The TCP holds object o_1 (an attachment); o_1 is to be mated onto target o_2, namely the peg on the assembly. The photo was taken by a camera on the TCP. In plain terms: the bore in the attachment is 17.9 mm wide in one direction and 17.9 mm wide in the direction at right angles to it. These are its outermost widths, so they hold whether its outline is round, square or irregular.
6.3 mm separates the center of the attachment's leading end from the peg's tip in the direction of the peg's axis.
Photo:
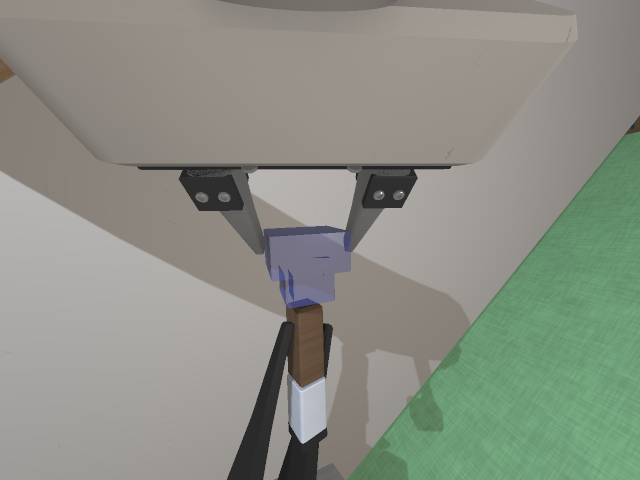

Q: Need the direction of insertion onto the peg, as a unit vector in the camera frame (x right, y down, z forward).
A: [0.02, 1.00, 0.05]
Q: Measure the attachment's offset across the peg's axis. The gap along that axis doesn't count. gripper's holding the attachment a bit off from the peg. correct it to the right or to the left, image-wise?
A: to the left
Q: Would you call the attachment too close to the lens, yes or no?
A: Yes
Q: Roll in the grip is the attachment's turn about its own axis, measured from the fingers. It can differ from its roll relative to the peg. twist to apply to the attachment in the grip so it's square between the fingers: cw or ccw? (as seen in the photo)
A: cw
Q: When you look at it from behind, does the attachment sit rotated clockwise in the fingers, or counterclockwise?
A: counterclockwise
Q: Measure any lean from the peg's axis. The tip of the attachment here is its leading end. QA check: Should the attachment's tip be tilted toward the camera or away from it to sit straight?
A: The tip should be tilted 6° toward the camera.
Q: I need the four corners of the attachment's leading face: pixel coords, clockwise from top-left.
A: (279, 289), (319, 283), (335, 300), (287, 309)
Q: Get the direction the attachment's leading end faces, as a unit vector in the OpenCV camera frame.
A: [0.02, 0.99, 0.17]
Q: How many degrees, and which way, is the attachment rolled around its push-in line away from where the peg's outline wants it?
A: 16° clockwise.
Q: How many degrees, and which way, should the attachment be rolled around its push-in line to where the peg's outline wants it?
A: 16° counterclockwise.
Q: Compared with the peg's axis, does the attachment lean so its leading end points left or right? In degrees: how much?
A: 0 degrees
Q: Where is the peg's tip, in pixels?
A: (303, 303)
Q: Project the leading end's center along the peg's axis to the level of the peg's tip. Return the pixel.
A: (306, 304)
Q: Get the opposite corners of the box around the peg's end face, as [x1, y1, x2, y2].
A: [288, 297, 320, 309]
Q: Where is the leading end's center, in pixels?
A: (305, 294)
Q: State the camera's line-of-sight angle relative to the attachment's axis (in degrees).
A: 66
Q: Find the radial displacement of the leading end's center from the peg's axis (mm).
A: 3.2
